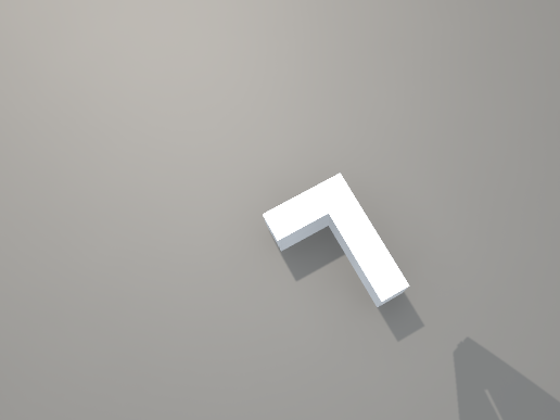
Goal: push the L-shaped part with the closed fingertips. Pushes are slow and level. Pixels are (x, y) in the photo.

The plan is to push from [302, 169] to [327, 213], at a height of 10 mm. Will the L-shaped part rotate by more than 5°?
No.
